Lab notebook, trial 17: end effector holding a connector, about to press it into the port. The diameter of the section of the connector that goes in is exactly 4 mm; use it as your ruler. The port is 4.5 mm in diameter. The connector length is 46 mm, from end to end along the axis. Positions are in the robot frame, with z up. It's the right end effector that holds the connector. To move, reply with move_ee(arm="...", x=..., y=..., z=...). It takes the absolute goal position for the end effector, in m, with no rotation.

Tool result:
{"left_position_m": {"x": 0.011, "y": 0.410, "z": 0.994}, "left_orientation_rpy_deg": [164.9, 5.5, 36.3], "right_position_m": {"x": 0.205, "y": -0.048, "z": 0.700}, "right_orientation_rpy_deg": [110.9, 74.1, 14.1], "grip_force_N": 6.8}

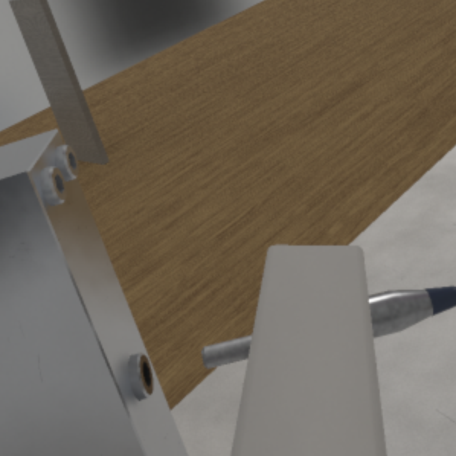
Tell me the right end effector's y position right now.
-0.048 m
